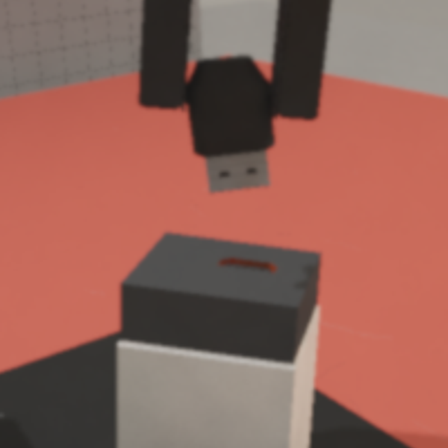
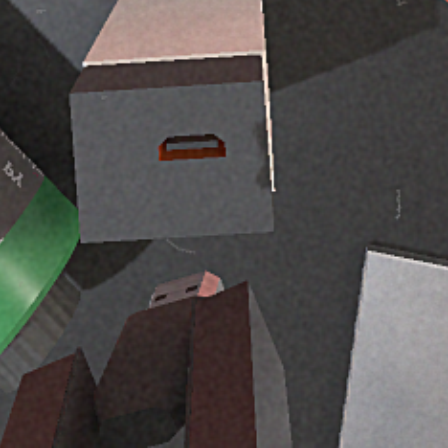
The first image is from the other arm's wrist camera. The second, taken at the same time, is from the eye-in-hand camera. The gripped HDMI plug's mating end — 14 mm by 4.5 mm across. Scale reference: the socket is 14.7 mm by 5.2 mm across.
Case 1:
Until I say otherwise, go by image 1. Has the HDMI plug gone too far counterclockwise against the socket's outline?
Yes
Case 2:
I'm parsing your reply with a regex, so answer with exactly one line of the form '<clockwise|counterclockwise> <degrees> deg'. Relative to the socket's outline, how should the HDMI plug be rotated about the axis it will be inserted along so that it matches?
clockwise 17.9 deg
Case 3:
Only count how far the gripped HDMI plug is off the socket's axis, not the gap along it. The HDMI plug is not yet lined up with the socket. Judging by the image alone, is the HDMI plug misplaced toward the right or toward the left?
Toward the left
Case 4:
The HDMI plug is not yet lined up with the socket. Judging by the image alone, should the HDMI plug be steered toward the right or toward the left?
Toward the right
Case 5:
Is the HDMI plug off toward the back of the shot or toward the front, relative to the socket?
Toward the front
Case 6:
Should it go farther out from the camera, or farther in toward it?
Farther out from the camera, 12.9 mm.
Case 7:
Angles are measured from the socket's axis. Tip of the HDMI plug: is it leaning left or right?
Right.
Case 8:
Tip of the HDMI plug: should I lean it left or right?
Left.
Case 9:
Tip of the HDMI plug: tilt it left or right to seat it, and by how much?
Left by 9.1°
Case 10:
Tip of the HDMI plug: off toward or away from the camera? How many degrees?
Toward, 2.0°
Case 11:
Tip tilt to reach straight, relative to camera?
2.0° away from the camera.
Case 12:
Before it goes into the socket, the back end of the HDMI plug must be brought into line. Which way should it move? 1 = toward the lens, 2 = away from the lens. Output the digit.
1
